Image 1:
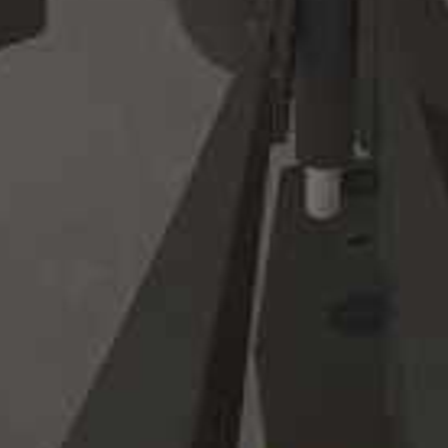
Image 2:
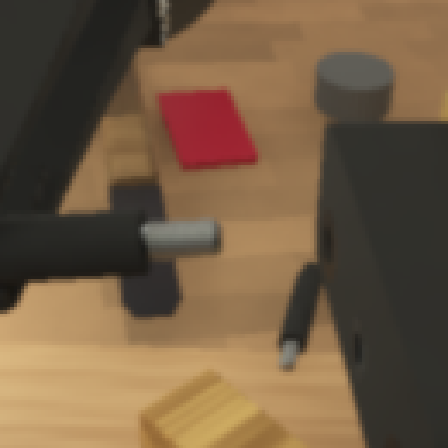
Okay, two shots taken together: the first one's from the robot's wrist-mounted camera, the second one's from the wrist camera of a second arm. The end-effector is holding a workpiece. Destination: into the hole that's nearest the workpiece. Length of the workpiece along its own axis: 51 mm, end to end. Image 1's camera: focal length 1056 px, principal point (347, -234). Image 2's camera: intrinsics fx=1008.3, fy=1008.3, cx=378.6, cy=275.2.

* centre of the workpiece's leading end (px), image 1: (323, 211)
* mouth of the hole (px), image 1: (360, 314)
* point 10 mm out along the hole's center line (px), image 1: (354, 257)
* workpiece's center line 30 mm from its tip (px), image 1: (326, 47)
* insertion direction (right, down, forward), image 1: [0.10, 0.99, 0.08]
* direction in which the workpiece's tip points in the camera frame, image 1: [-0.02, 0.98, 0.22]
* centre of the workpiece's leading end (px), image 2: (221, 237)
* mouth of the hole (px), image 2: (328, 245)
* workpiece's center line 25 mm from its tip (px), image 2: (46, 247)
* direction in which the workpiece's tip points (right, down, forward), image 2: [1.00, -0.06, 0.05]
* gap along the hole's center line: 17 mm
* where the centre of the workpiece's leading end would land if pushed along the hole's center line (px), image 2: (334, 232)
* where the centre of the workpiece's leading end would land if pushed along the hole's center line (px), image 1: (333, 307)
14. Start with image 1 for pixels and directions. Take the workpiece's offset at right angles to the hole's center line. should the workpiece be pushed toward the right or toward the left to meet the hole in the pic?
toward the right
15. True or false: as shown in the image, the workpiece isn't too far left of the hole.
False
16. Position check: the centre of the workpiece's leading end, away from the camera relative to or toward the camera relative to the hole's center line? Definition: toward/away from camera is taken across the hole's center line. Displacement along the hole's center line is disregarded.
away
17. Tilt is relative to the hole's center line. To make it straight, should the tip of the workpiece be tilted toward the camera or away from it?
The tip should be tilted 8.1° toward the camera.
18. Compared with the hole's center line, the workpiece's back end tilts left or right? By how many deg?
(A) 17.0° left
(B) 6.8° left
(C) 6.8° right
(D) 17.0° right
C
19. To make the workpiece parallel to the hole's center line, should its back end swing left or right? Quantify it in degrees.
left, 6.8°
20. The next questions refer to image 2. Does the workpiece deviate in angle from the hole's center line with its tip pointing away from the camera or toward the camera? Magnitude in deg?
toward, 10.5°
